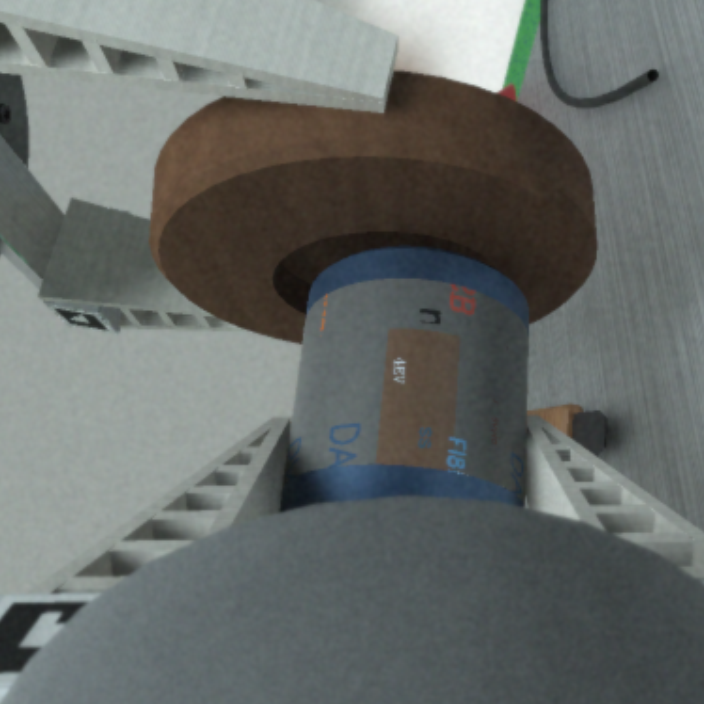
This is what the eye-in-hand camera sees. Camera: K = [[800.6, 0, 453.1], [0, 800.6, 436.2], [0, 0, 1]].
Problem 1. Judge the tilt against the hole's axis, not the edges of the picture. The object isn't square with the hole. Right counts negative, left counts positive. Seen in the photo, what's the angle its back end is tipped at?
5°
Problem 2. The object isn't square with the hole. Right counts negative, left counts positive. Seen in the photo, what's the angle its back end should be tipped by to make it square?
-5°
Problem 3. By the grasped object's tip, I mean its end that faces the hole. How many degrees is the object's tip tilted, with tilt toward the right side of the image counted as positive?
5°
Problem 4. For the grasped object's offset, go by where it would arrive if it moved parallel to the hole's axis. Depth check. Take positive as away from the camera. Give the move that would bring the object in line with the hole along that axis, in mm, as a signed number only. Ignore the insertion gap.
+6.0
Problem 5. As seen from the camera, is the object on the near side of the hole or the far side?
near
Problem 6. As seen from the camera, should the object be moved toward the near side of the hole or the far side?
far
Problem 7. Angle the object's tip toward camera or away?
toward
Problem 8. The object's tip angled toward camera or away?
away
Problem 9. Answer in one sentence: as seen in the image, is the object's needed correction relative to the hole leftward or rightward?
Its needed correction is leftward.
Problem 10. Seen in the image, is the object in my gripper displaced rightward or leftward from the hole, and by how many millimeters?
Rightward, 7.4 mm
